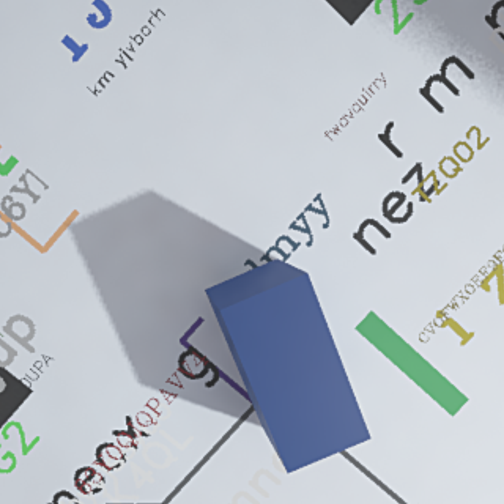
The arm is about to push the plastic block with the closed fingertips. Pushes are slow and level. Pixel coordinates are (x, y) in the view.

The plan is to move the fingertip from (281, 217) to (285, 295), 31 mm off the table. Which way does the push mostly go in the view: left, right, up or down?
down

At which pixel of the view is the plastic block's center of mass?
(282, 359)

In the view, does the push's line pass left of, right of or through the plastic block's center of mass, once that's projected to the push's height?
Through it

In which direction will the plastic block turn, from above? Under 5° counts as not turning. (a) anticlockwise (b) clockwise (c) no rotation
c
